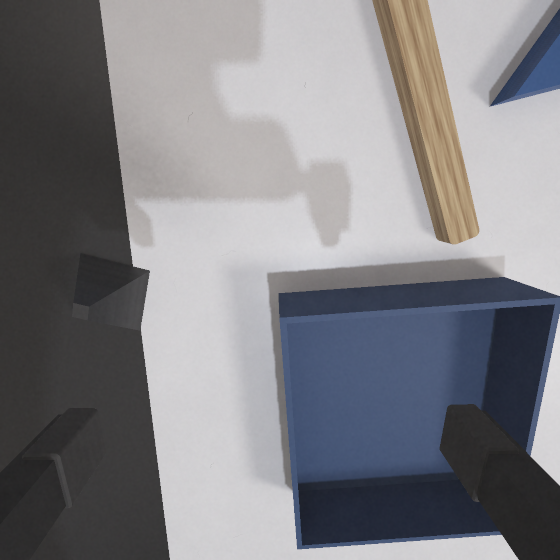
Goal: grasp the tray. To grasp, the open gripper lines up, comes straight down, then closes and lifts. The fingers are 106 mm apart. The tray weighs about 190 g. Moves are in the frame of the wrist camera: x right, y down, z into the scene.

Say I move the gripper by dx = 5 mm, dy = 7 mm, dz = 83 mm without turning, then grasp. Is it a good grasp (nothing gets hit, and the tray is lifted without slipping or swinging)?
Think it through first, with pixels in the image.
Open fingertips: (195, 371) and (373, 370)
Their height above the table: 50 mm
Way in: clear.
Between the pads: nothing. They close 5 mm short of it.
Answer: No.

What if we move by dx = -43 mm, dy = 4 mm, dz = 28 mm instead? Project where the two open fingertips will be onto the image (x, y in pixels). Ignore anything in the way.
(37, 405) and (299, 403)

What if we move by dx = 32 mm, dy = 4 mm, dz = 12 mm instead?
(214, 424) and (510, 420)
